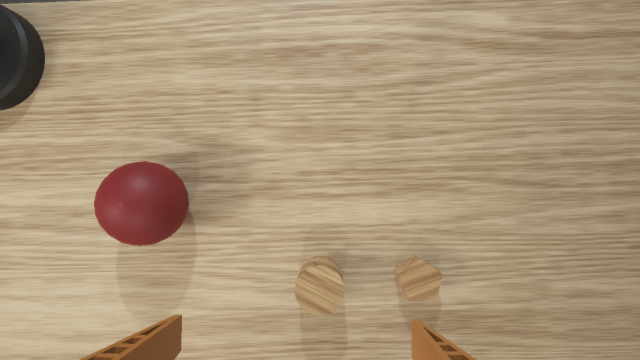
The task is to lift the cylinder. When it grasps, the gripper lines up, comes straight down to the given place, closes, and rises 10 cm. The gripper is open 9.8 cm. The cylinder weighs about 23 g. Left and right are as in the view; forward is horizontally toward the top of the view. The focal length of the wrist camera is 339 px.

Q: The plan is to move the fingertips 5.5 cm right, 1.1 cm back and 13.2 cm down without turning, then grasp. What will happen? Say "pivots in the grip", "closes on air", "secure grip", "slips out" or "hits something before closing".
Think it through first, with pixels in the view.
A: Open fingertips: [317, 276] and [438, 278]
Their height above the table: 1.2 cm
Way in: a finger hits the cylinder at [316, 295].
Answer: hits something before closing
